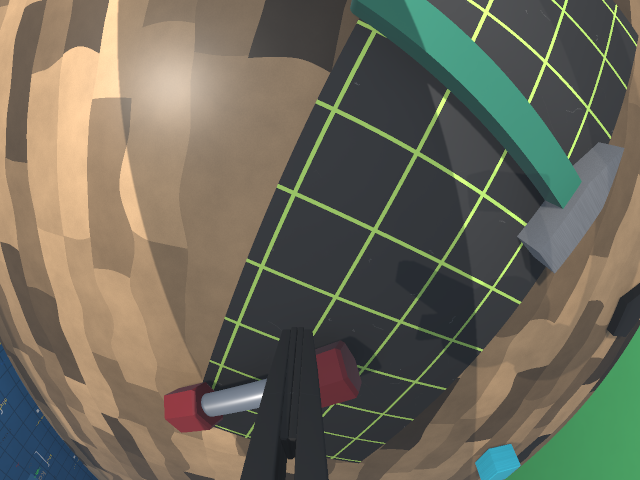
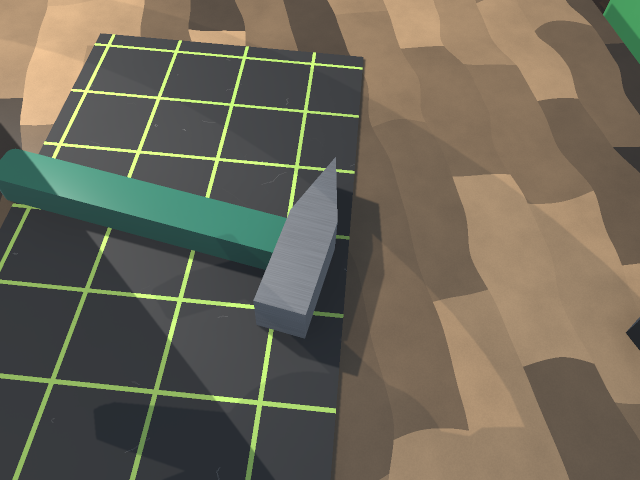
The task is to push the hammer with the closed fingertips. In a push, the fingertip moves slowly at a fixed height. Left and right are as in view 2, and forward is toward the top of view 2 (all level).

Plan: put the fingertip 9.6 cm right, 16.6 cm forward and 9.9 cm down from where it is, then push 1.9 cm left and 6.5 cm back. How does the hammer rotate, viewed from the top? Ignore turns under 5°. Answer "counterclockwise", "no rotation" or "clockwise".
counterclockwise
